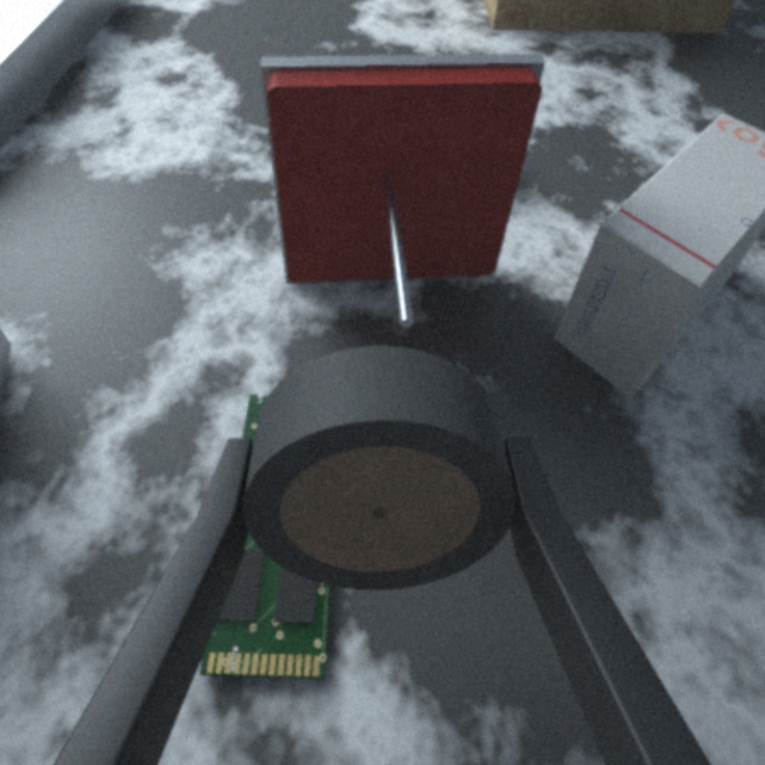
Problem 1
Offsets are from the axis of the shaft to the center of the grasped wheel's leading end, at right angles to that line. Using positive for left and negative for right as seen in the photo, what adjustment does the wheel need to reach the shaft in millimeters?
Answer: -8.8 mm
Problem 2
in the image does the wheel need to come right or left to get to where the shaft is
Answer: right
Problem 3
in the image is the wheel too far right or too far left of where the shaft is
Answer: too far left
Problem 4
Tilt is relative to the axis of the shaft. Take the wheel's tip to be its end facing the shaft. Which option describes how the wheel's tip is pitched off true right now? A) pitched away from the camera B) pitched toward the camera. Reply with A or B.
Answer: A
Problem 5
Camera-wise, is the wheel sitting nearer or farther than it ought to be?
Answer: farther
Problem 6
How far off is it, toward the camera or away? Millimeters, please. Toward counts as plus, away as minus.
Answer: -6.1 mm
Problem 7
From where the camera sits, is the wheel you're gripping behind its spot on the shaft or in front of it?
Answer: Behind
